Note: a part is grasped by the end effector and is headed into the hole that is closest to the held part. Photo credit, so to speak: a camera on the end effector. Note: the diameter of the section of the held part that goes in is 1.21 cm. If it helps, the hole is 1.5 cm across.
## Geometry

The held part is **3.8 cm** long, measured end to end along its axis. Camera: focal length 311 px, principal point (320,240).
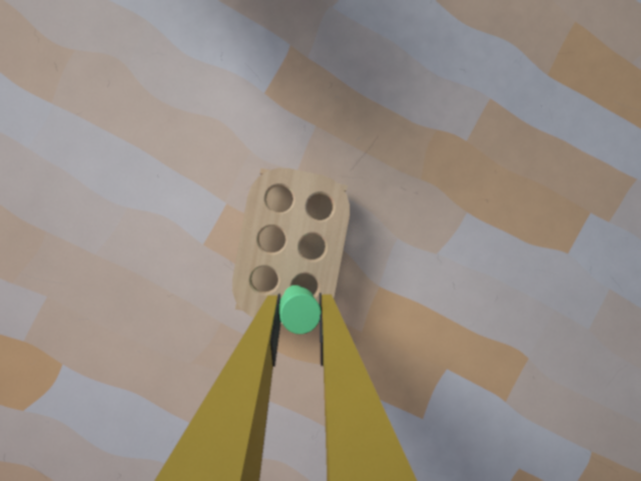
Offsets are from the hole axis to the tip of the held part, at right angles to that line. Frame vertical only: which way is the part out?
Toward the bottom
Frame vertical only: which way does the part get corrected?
Toward the top
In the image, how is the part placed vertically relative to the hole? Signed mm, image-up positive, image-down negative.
-4 mm
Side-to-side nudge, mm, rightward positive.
6 mm
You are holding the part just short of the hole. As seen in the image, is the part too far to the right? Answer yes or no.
No
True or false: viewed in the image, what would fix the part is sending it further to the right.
True
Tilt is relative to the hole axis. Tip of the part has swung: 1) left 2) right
1
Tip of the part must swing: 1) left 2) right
2
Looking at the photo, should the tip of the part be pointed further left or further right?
It should be pointed further right.
